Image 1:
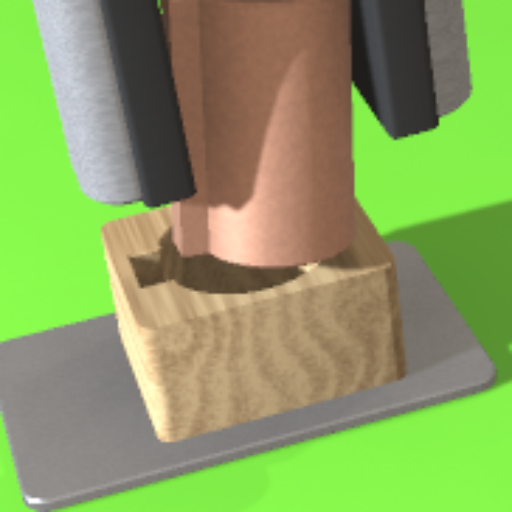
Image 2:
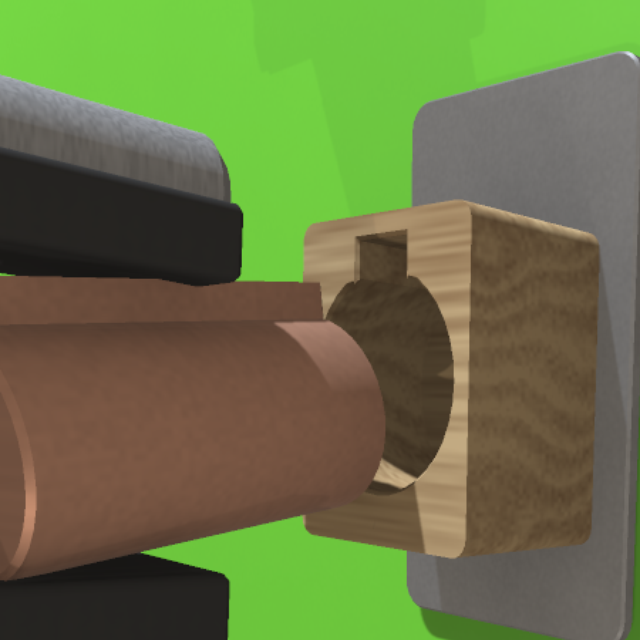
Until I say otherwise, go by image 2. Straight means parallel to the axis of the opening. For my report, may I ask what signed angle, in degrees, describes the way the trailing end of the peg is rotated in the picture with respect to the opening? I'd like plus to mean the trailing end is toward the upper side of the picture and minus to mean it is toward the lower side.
-7.0°
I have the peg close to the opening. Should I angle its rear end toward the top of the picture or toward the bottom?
Top
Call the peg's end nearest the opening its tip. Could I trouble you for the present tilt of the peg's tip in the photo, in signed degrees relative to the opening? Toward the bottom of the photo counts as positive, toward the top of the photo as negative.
-7.0°
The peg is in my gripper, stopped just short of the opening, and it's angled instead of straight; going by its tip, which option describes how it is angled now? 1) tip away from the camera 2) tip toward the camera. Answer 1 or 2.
1
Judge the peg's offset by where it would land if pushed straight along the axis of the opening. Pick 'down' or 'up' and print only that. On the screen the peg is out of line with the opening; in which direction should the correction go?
up
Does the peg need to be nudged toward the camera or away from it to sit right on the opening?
Toward it
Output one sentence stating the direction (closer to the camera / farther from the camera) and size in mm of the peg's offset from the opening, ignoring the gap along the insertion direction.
The peg is 6 mm farther from the camera.
